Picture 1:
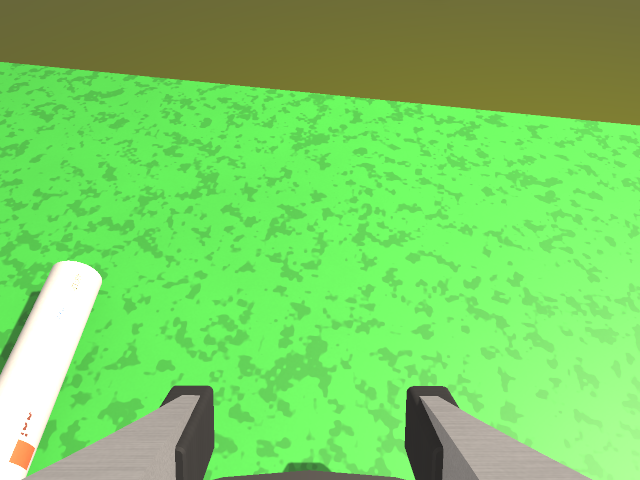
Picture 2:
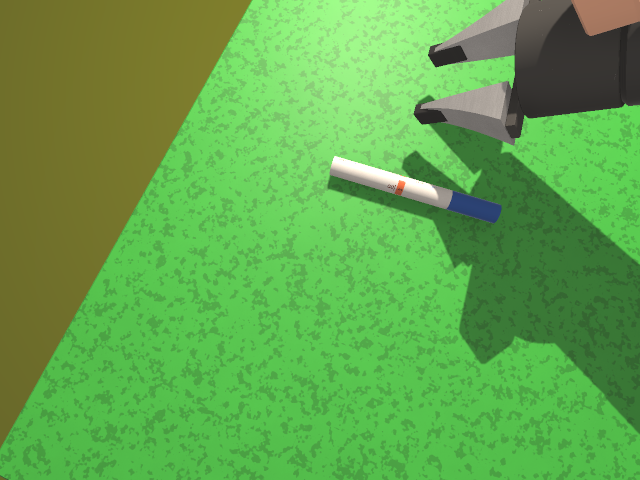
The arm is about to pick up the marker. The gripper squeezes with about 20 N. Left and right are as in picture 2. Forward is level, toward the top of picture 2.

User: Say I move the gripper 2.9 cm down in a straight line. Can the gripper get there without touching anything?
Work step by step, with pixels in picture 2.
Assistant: Path of the gripper's tip: (425, 85) to (416, 104)
Height above the table: 2.9 cm to 0.0 cm
After 2.5 cm, a finger hits the table at (417, 130).
Answer: No.
